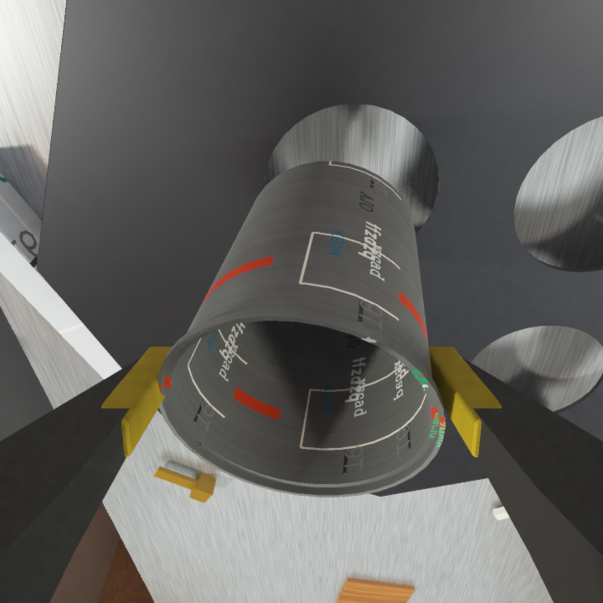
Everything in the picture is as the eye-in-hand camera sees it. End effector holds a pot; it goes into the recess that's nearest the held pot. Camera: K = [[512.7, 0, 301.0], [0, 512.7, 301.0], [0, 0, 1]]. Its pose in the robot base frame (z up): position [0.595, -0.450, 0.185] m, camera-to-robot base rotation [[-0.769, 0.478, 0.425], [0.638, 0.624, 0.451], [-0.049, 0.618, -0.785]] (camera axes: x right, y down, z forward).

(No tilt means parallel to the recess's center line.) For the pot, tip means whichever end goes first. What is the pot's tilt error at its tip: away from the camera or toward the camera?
The tip is off by 2.5° toward the camera.
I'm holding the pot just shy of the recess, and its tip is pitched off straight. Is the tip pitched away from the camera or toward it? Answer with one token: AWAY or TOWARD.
TOWARD
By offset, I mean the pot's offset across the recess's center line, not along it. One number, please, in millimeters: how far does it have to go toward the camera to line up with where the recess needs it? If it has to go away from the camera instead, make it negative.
+3.0 mm
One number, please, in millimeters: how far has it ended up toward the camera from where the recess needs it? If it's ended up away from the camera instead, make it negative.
-3.0 mm
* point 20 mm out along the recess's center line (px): (352, 222)
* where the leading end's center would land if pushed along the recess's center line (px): (330, 201)
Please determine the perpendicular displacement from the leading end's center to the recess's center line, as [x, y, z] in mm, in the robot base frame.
[-7.3, 1.5, 0.0]
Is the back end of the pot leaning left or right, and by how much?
Left, 5.7°
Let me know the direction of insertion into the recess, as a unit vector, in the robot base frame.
[0.00, 0.00, -1.00]
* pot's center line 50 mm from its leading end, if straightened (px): (329, 353)
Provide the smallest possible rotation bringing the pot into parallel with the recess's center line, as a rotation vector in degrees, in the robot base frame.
[-1, -6, 0]
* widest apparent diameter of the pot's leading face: 166 px
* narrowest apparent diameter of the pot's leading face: 139 px
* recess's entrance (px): (350, 192)
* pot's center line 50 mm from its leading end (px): (307, 359)
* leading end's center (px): (330, 238)
